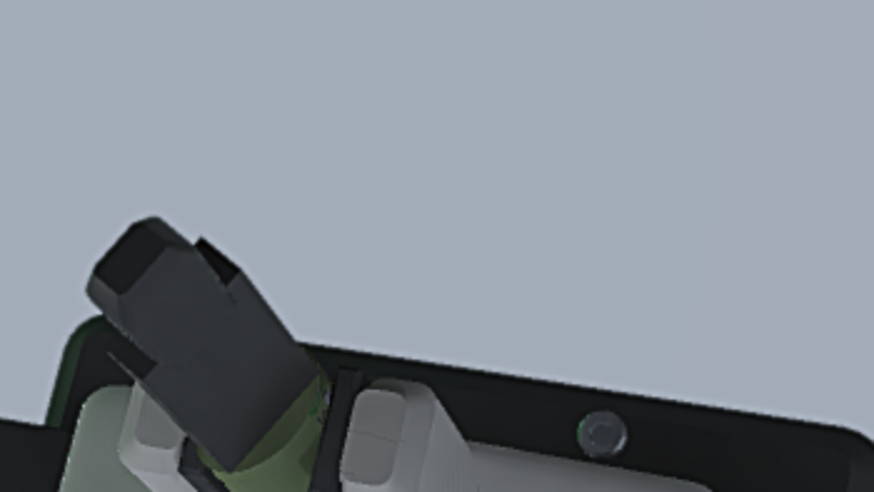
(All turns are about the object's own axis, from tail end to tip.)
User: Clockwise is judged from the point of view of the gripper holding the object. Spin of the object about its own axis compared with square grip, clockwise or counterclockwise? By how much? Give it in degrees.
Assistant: counterclockwise, 29°

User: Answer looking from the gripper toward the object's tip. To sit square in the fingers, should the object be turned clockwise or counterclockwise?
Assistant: clockwise

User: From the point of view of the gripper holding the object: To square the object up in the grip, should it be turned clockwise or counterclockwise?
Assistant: clockwise

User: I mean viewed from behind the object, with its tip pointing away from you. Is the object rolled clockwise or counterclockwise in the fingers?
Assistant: counterclockwise
